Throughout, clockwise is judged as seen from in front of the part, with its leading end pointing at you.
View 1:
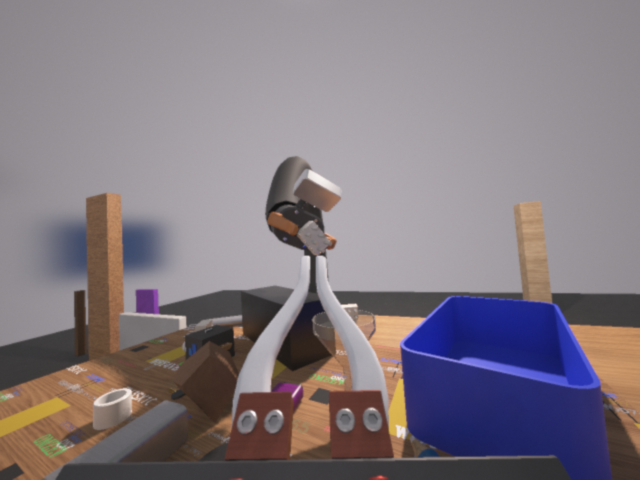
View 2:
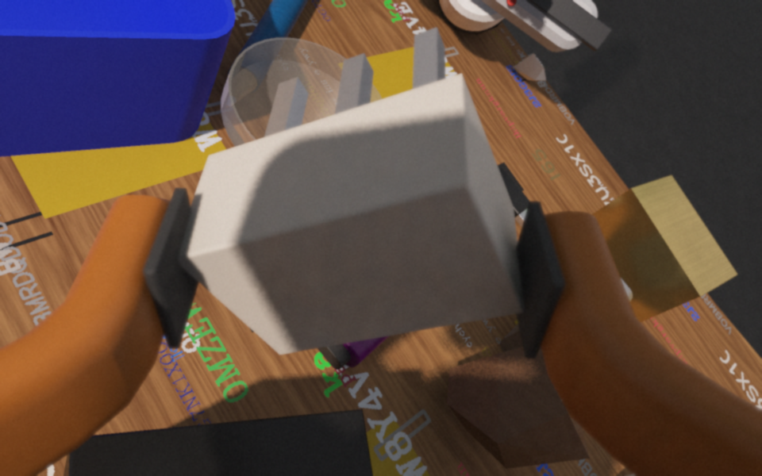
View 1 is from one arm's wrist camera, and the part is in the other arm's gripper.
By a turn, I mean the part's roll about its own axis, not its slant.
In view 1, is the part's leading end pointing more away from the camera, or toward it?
Toward
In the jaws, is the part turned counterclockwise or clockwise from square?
Clockwise
